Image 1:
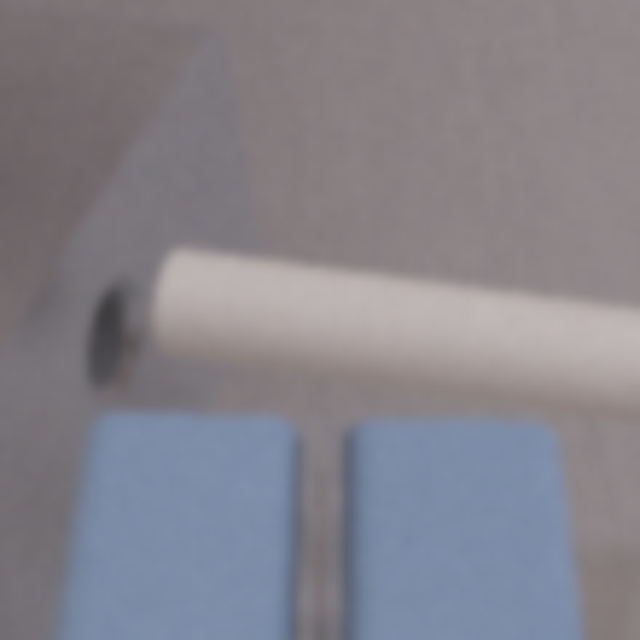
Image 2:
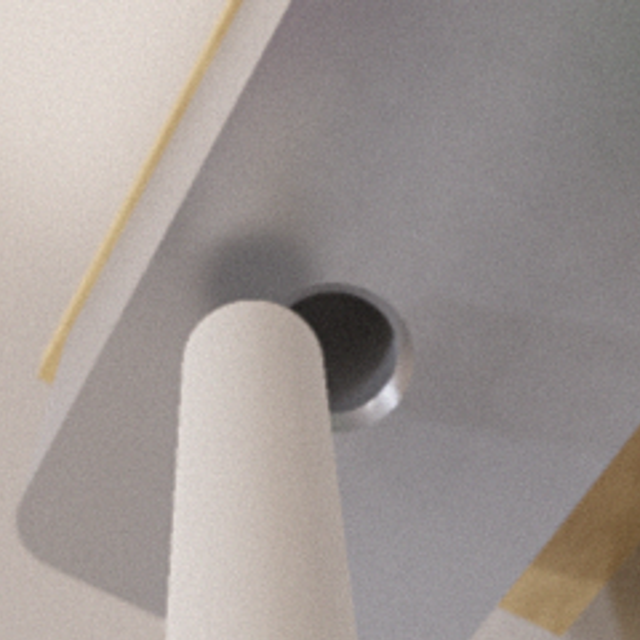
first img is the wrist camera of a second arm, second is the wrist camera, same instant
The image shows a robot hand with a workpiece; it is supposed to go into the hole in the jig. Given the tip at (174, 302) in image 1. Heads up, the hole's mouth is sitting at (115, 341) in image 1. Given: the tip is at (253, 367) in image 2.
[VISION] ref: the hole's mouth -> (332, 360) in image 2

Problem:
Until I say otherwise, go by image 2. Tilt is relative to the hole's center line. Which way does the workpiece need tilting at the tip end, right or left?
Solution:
Right
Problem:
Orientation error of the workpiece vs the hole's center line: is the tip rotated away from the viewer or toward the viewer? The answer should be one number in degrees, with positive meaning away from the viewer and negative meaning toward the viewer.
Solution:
+2
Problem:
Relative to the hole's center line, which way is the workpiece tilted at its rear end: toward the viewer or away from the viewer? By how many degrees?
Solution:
2 degrees toward
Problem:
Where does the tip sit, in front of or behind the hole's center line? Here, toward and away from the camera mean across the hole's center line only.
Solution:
in front
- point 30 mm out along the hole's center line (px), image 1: (337, 377)
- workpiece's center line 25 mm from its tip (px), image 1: (367, 329)
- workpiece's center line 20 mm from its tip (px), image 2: (256, 466)
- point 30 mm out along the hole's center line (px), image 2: (339, 514)
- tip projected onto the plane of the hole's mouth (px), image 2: (255, 324)
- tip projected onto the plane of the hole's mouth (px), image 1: (103, 291)
